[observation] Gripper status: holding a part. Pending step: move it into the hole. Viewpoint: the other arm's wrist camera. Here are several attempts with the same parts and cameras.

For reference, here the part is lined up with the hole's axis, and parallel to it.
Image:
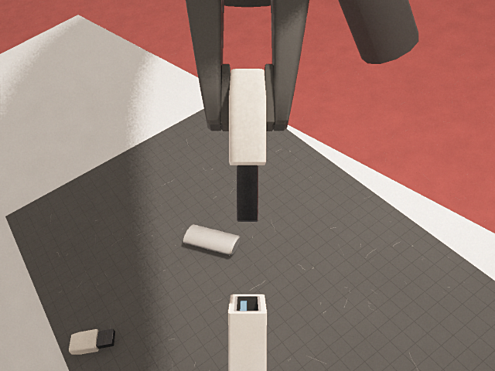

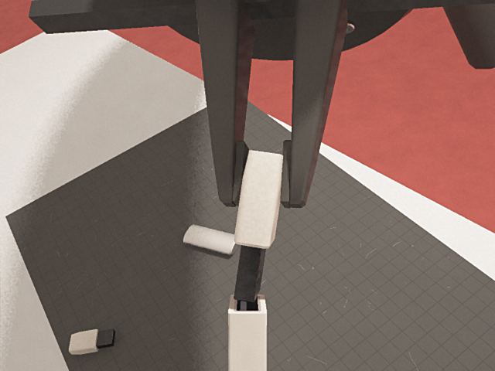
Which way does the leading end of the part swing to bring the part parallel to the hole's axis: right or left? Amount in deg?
Right, 8.2°
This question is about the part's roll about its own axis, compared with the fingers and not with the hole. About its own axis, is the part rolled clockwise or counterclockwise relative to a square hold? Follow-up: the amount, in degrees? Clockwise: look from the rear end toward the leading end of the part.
Counterclockwise, 5.1°
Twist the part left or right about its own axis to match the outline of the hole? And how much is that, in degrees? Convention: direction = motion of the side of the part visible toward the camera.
Right, 7.8°
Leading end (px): (247,294)
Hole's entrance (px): (247,303)

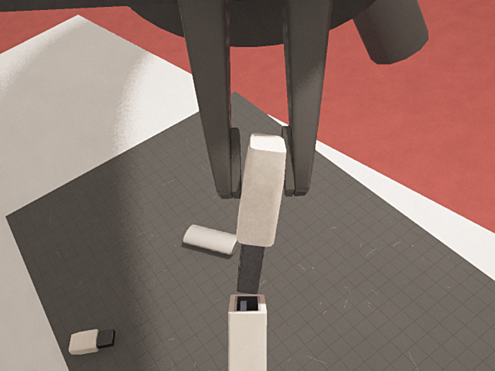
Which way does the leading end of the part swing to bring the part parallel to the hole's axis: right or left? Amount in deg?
Right, 7.4°
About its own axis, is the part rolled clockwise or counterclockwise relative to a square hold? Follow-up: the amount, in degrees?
Clockwise, 0.4°
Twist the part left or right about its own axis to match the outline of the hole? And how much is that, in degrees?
Left, 0.2°
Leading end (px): (247,279)
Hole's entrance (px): (247,303)
